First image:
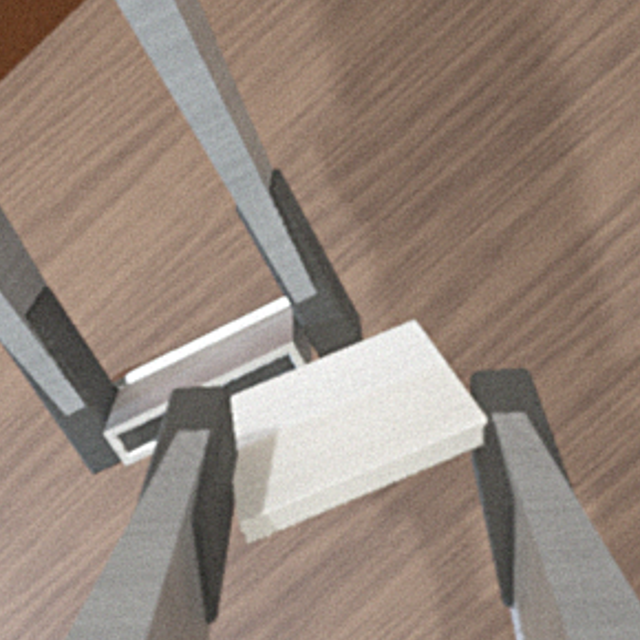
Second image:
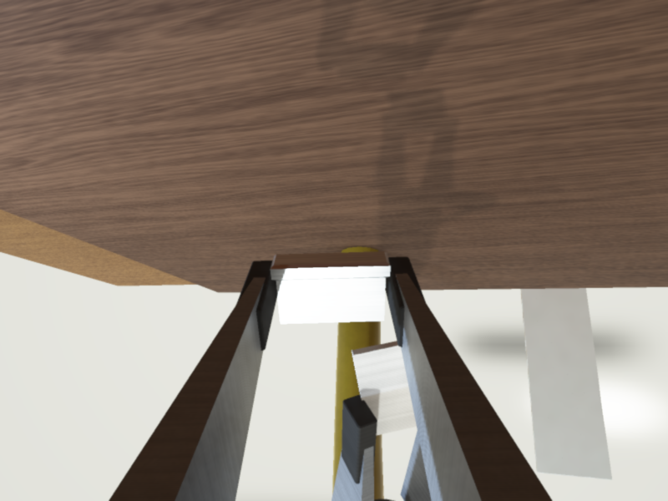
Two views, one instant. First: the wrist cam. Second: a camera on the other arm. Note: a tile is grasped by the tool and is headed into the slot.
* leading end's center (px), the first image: [322, 368]
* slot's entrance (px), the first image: [207, 405]
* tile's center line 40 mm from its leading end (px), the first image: [358, 458]
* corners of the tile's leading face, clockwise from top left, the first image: [223, 400], [414, 320], [420, 337], [230, 416]
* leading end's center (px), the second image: [395, 343]
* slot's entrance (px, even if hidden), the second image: [332, 316]
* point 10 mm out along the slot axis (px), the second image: [333, 335]
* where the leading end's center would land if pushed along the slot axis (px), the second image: [396, 317]
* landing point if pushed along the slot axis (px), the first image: [321, 339]
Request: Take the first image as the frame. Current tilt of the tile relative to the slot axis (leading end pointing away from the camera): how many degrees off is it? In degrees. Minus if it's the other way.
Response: 6
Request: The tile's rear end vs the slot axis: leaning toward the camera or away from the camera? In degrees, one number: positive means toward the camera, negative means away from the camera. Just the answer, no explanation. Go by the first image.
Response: 6
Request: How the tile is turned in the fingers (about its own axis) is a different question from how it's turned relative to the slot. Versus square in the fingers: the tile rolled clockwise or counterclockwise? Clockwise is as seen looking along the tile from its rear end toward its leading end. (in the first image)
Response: counterclockwise
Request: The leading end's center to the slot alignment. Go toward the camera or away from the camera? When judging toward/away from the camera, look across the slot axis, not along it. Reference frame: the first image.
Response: away
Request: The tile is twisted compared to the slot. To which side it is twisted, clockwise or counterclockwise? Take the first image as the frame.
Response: Clockwise
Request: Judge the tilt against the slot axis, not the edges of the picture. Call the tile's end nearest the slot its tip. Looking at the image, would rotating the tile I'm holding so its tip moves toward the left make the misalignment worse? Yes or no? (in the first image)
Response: Yes
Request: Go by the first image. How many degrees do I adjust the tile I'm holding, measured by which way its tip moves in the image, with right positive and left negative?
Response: 6°
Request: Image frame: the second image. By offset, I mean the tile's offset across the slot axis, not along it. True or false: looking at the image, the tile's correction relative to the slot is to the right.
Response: False
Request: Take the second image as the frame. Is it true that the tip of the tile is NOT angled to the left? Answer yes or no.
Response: no
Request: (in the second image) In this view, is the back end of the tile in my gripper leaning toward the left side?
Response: No
